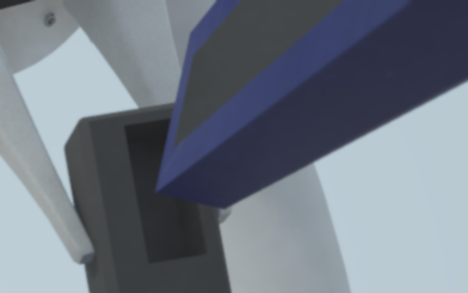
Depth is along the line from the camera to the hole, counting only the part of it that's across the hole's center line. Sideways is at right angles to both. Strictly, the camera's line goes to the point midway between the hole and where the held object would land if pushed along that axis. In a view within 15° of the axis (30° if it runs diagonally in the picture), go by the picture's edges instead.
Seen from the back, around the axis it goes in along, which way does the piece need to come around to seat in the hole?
Counterclockwise
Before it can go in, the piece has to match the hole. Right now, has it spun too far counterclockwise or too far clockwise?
clockwise
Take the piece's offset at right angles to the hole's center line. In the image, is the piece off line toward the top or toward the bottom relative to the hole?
Toward the top
